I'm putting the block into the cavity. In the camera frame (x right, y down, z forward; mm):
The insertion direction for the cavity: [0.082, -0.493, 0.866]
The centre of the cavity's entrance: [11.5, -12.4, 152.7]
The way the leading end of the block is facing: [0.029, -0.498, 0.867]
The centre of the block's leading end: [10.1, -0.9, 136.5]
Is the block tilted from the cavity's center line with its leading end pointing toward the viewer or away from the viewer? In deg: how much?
Toward, 0.3 degrees
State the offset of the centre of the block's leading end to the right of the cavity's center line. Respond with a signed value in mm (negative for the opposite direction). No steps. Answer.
0.2
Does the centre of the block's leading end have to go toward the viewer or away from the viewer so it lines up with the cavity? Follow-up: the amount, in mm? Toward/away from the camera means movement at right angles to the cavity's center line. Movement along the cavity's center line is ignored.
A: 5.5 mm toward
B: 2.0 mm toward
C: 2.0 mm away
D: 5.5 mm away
B
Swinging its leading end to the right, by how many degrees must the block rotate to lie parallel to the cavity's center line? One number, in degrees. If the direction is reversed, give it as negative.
3.0
